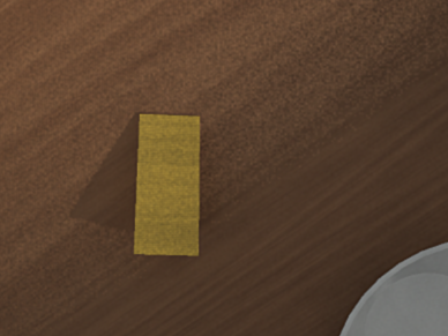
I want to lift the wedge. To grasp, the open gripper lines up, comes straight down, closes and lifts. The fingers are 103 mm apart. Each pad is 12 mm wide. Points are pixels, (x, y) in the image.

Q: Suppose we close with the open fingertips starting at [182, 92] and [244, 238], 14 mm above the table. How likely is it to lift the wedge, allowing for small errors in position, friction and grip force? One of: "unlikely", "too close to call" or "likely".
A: unlikely
